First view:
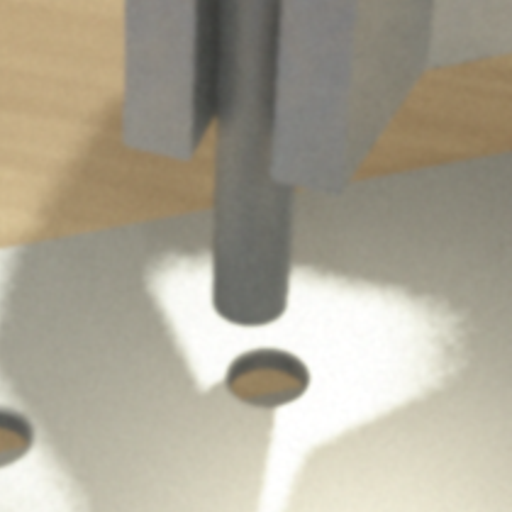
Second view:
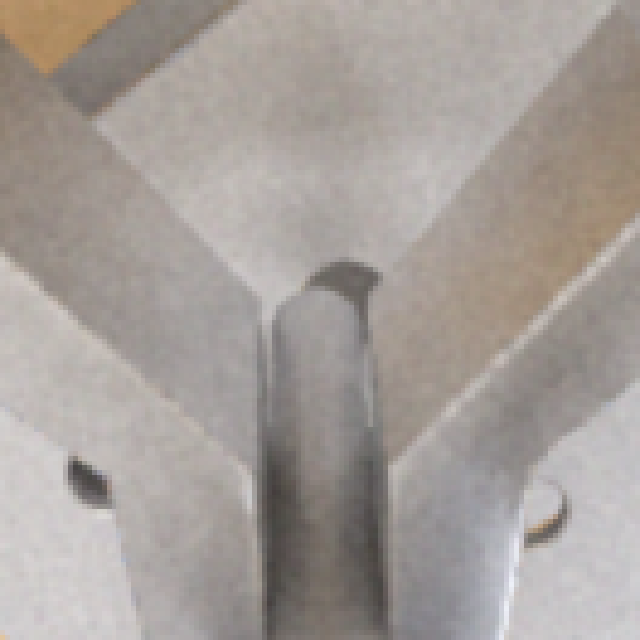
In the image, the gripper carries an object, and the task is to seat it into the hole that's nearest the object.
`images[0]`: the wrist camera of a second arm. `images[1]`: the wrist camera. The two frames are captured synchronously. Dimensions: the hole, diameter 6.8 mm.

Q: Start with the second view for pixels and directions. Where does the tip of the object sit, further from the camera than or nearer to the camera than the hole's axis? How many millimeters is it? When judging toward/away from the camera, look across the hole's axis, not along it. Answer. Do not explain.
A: 1.4 mm nearer

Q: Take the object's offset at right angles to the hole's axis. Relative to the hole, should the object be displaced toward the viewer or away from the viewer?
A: Away from the viewer

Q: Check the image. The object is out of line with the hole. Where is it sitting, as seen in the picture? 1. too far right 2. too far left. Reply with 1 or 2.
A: 2
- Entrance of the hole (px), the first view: (268, 376)
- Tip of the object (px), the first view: (250, 301)
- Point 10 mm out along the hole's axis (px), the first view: (272, 291)
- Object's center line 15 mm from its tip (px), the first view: (255, 164)
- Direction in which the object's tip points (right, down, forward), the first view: [-0.05, 0.74, 0.67]
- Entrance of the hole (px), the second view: (345, 305)
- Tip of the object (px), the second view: (316, 329)
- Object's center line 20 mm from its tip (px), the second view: (320, 466)
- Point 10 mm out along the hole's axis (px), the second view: (349, 364)
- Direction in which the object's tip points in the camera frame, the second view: [-0.03, -0.54, 0.84]
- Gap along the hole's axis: 6.9 mm
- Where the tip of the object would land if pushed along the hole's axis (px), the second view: (314, 290)
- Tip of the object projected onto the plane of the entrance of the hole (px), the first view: (247, 359)
